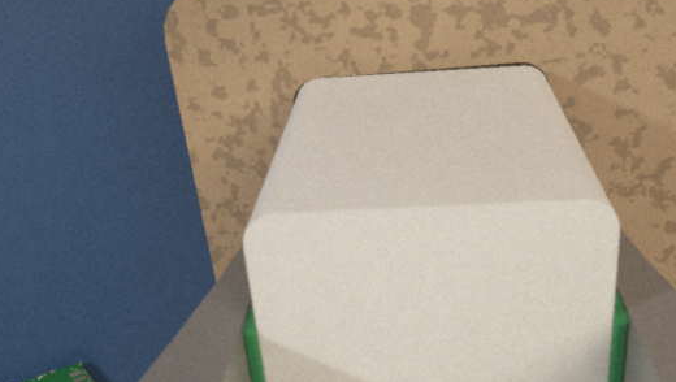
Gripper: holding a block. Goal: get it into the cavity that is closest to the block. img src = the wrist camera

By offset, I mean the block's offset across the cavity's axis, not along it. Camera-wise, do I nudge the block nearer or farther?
farther

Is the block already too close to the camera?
Yes

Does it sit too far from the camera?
No.
